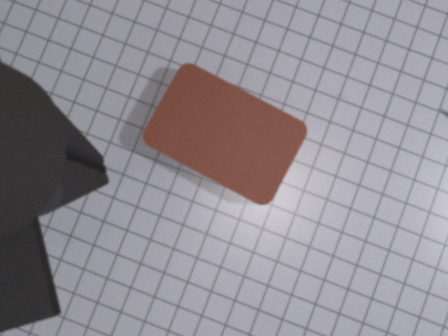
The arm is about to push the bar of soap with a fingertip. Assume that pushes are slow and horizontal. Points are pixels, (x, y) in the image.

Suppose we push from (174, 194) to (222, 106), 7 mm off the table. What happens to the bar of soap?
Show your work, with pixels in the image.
In the image, it goes mostly up.
The center of mass is at (227, 136).
The push's line passes left of the center of mass.
Pushing up, left of the center of mass, turns it clockwise.
Answer: It slides, and turns clockwise by about 50° (seen from above).
